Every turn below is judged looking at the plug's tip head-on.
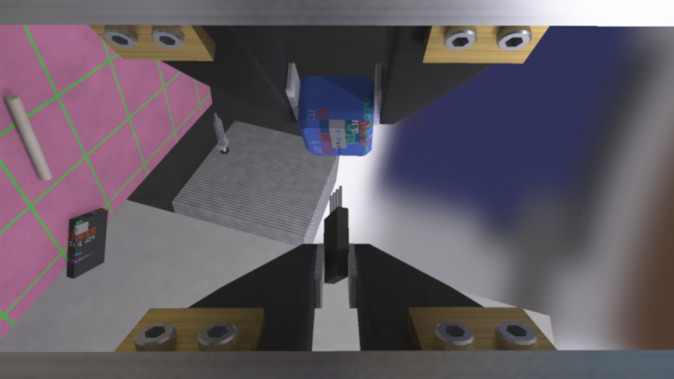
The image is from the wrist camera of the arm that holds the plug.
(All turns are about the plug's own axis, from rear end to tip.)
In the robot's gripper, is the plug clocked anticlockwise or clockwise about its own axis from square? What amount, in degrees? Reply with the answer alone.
22 deg anticlockwise
